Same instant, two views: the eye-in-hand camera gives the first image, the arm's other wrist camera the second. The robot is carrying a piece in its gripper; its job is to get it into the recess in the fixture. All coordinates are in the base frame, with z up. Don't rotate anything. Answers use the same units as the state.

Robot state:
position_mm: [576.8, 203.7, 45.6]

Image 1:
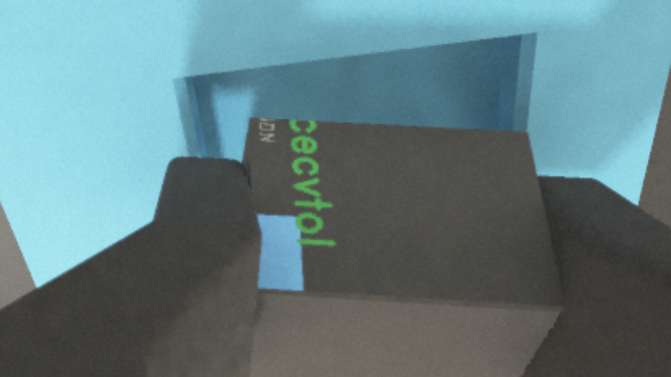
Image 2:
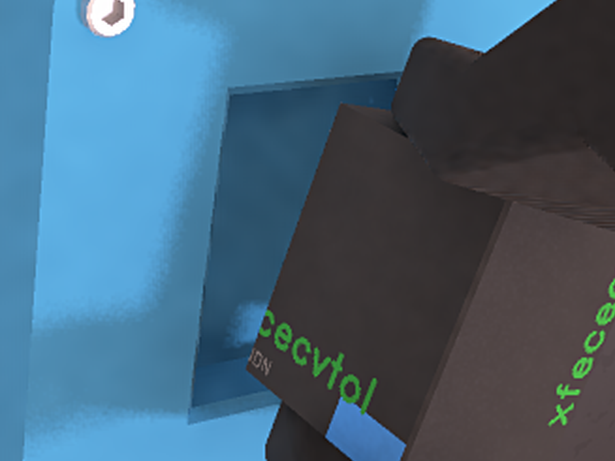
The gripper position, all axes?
[576.8, 203.7, 45.6]
